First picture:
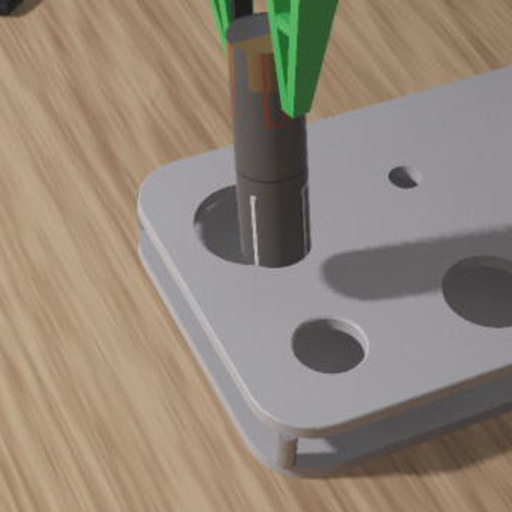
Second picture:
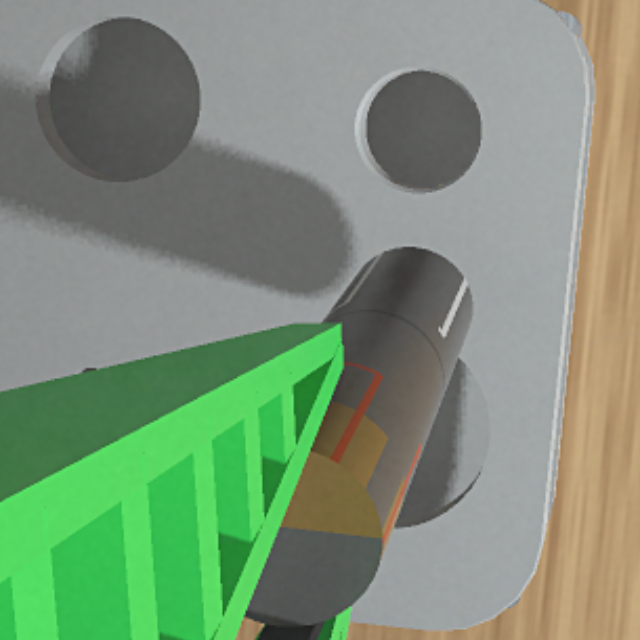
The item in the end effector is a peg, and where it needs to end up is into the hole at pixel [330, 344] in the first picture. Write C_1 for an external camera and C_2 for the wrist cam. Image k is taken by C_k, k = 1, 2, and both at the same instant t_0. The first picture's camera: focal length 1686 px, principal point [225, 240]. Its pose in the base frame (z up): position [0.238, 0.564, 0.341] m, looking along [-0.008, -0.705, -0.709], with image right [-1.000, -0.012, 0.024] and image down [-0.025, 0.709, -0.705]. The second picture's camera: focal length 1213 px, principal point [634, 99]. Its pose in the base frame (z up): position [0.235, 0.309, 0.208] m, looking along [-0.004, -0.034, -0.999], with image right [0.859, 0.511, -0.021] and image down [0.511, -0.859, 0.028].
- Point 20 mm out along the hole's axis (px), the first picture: [335, 290]
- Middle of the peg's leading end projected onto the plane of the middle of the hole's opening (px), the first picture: [273, 283]
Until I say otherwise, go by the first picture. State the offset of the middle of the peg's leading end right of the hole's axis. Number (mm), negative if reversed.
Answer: -15.7
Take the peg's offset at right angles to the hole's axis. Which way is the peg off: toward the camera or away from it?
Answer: Away from the camera, 19.4 mm.
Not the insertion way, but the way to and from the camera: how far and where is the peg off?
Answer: 19.4 mm too far from the camera
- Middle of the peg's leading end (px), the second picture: [410, 307]
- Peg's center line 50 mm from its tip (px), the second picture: [322, 469]
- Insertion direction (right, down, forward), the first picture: [-0.02, 0.70, 0.71]
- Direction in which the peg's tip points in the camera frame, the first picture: [0.06, 0.78, 0.63]
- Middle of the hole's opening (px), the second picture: [418, 130]
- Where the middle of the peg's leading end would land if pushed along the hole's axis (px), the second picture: [429, 288]
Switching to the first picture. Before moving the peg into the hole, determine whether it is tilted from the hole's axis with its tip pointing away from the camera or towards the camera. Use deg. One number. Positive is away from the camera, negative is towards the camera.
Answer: -6
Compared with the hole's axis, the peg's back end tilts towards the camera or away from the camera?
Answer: Away
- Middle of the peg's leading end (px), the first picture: [276, 245]
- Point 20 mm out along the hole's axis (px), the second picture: [389, 137]
